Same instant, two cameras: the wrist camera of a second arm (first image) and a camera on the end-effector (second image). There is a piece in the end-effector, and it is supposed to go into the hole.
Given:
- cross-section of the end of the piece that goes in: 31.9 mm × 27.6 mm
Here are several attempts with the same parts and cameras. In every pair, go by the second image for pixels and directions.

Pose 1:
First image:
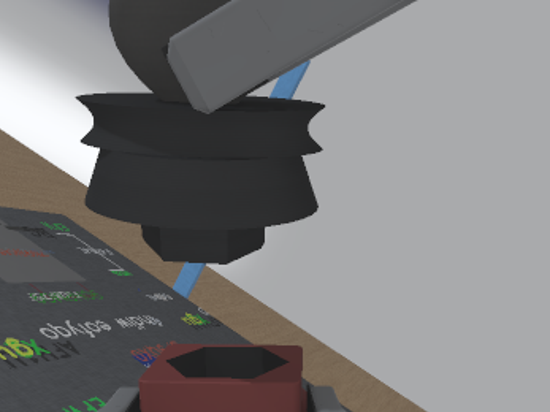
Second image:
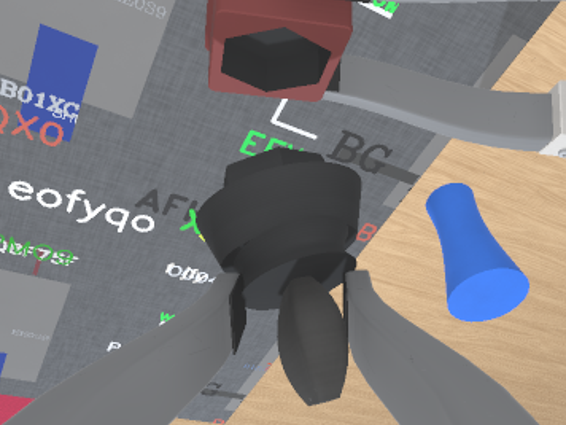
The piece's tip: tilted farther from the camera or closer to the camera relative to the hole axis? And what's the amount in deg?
Farther, 1°
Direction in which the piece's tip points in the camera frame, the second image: [-0.23, -0.95, 0.23]
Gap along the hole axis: 31 mm

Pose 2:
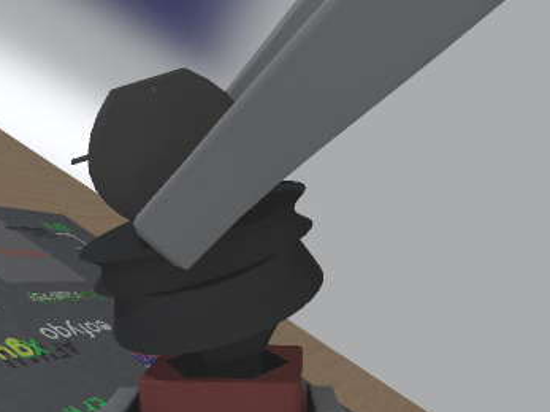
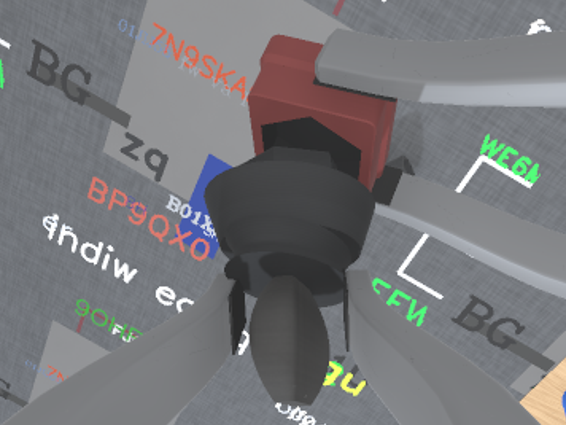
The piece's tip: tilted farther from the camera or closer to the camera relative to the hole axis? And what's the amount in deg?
Closer, 7°
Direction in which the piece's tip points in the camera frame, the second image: [-0.02, -0.96, 0.29]
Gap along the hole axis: 6 mm

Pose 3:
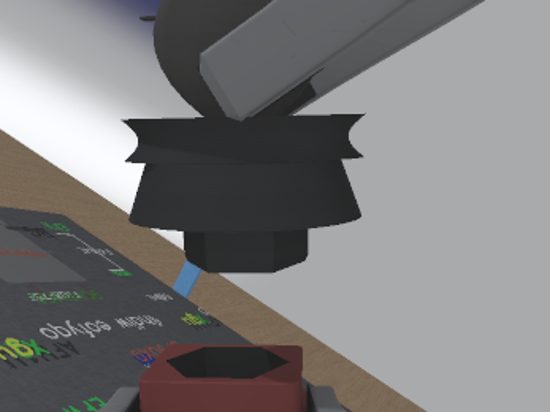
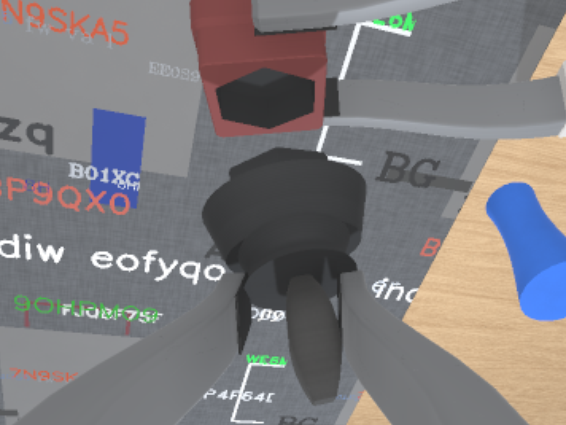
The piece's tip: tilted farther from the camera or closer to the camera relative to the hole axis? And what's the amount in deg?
0°
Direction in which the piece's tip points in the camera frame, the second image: [-0.20, -0.94, 0.28]
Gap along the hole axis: 27 mm

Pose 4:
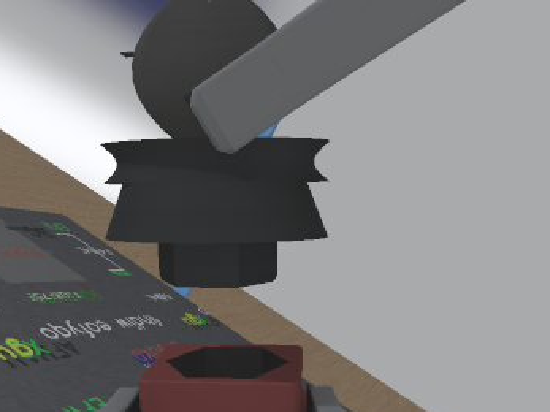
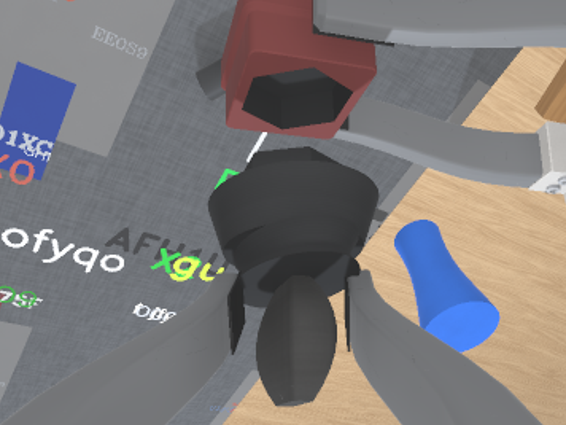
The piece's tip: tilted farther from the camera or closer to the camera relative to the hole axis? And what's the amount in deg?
0°
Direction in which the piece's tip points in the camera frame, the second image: [-0.02, -0.96, 0.29]
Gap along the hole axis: 22 mm

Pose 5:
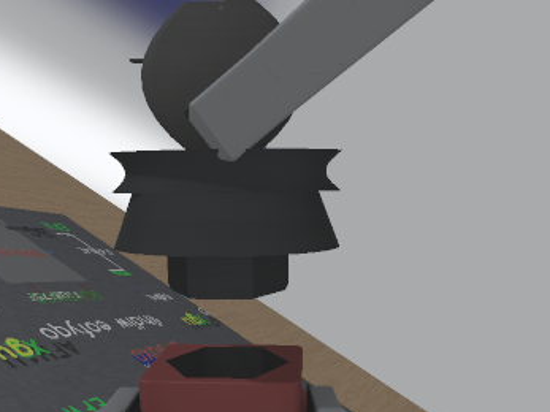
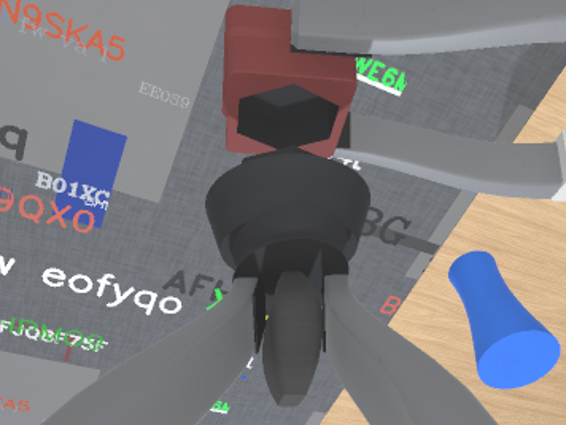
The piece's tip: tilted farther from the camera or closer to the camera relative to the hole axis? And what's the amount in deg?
0°
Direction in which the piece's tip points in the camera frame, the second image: [-0.03, -0.93, 0.37]
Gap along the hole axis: 20 mm
